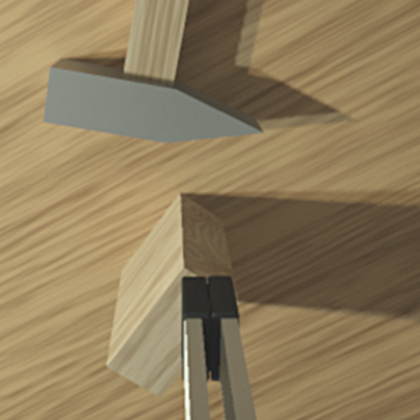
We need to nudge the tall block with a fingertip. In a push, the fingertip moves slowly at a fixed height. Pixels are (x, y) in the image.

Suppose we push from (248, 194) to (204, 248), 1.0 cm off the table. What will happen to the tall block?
It slides, and turns clockwise by about 15° (seen from above).
